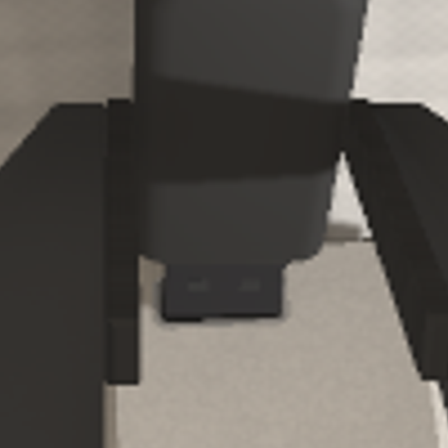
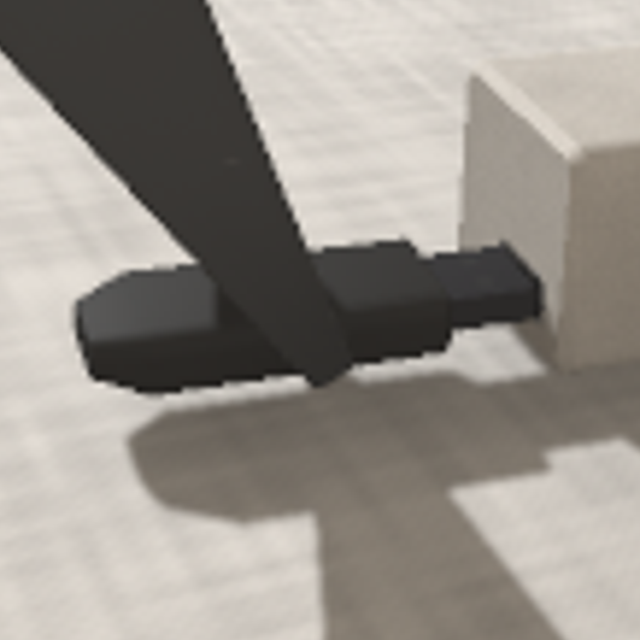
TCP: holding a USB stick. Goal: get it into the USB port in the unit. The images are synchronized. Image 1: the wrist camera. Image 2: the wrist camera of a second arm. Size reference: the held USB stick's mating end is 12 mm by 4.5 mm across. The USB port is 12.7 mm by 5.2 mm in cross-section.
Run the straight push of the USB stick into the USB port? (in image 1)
Yes. It's lined up and straight, so guide it straight in.
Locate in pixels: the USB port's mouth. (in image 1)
[220, 299]
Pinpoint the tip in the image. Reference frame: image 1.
[220, 297]
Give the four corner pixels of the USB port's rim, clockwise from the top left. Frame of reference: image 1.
[158, 281], [279, 276], [283, 318], [160, 323]
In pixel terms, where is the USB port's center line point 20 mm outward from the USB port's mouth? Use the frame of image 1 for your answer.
[225, 185]
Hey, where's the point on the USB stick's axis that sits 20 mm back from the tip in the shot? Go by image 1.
[232, 181]
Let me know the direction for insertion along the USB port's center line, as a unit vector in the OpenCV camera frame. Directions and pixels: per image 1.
[0.03, 0.67, 0.74]
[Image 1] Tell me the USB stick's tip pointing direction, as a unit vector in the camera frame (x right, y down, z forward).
[0.00, 0.67, 0.74]
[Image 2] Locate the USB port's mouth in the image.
[521, 281]
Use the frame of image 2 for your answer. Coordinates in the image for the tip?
[519, 282]
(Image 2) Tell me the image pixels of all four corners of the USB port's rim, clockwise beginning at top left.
[503, 240], [544, 285], [541, 323], [500, 277]
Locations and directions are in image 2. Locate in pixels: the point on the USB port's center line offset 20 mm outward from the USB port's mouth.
[369, 303]
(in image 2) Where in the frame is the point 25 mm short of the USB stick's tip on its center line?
[324, 307]
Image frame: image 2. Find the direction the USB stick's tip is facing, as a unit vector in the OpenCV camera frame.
[0.91, -0.09, 0.40]
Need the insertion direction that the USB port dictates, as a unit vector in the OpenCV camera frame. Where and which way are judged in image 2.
[0.90, -0.10, 0.43]
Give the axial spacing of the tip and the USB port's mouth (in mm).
0.4
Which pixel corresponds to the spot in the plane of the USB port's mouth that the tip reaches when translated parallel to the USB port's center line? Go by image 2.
[521, 281]
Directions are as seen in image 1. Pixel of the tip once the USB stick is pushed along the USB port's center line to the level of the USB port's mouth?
[219, 299]
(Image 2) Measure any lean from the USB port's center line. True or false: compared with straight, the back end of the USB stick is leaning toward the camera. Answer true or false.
false
